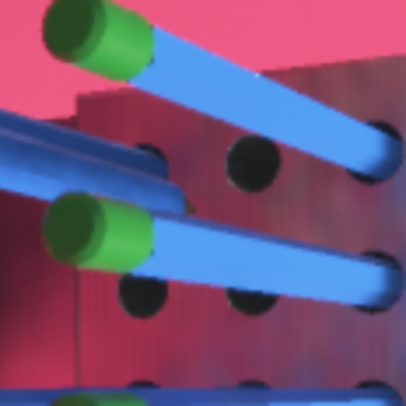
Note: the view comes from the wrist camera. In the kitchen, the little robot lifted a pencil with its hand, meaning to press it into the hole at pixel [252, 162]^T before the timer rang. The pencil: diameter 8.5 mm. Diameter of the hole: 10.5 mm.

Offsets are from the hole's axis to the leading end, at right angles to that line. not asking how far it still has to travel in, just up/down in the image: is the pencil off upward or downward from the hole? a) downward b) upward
a

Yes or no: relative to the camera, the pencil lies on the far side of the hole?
Yes

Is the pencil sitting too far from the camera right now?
Yes

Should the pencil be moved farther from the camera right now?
No
